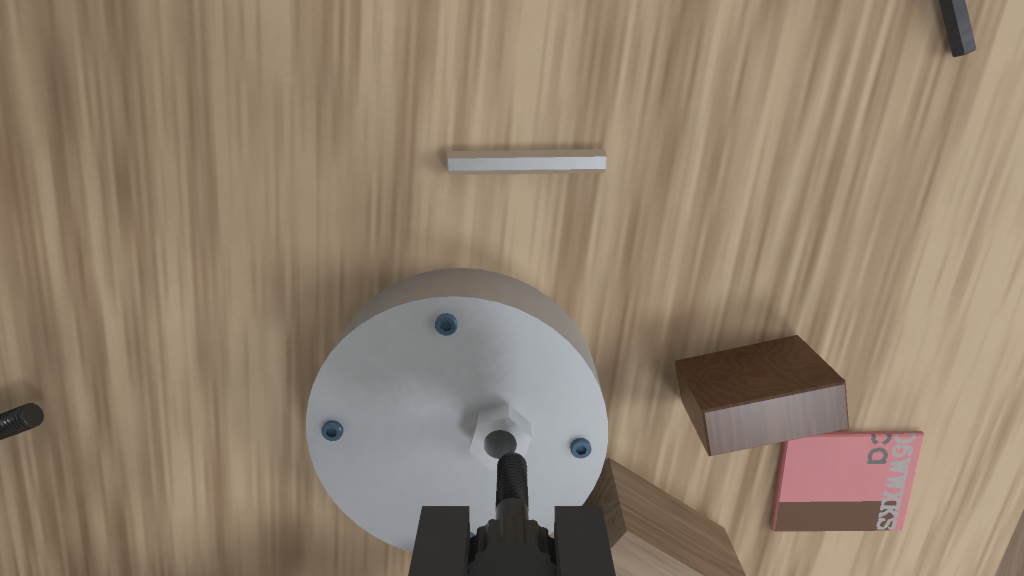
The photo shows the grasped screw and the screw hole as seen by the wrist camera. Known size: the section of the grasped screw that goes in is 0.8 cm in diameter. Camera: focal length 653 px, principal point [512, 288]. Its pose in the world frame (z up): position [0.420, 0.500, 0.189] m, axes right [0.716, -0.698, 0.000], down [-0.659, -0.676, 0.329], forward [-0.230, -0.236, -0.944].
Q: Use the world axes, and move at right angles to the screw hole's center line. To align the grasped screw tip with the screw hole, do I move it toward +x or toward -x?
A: -x

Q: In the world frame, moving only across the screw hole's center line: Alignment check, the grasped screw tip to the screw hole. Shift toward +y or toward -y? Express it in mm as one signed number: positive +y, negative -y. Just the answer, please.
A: +2

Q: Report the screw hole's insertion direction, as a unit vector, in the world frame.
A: [0.00, 0.00, -1.00]

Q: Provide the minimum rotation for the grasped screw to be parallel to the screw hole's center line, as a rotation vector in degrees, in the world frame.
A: [0, 0, 0]

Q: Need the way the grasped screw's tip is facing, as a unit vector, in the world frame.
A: [0.00, 0.00, -1.00]

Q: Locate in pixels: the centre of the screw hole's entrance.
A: [500, 444]

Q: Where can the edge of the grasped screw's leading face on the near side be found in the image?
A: [512, 451]

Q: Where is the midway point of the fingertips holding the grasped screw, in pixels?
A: [511, 543]

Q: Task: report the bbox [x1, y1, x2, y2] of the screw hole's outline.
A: [483, 430, 516, 458]

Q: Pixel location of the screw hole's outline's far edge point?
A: [499, 458]

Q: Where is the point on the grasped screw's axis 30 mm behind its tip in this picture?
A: [512, 544]

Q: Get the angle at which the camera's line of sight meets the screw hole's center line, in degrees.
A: 32.7 degrees

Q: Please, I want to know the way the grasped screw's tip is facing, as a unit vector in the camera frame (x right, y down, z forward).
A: [0.00, -0.33, 0.94]

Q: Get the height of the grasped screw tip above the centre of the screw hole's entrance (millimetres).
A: 9 mm

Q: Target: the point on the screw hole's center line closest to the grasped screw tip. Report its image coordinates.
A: [499, 463]

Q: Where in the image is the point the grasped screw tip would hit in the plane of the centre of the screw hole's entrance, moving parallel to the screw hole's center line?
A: [512, 445]

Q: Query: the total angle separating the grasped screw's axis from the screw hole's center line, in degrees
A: 0.0 degrees
